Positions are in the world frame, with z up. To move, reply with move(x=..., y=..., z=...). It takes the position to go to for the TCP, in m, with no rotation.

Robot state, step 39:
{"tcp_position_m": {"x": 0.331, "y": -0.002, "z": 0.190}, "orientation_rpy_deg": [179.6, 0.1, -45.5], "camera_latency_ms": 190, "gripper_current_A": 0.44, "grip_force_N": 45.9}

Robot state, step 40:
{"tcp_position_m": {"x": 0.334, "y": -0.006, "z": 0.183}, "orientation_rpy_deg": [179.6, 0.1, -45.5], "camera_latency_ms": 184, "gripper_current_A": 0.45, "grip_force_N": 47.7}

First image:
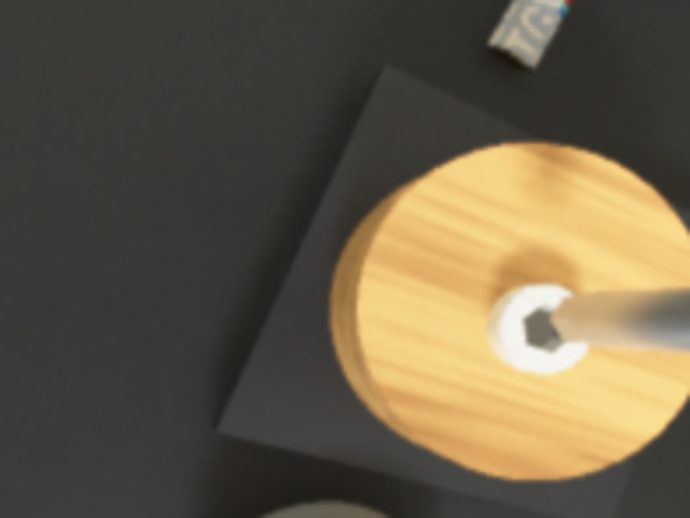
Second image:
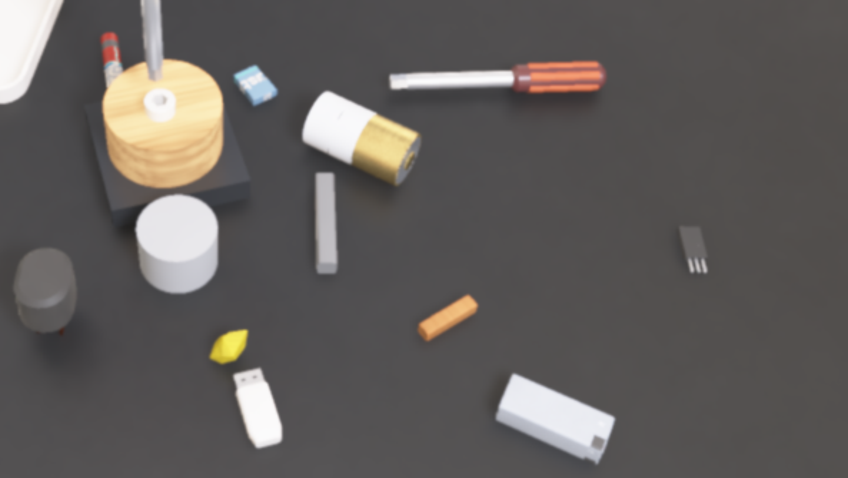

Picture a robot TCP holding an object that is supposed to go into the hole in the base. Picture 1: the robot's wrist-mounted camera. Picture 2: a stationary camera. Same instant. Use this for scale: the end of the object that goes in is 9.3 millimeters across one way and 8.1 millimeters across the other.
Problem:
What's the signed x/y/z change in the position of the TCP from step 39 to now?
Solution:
{"x": 0.003, "y": -0.004, "z": -0.007}
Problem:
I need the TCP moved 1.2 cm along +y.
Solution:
move(x=0.334, y=0.006, z=0.183)
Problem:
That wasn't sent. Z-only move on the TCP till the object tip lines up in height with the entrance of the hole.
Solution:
move(x=0.334, y=-0.006, z=0.165)
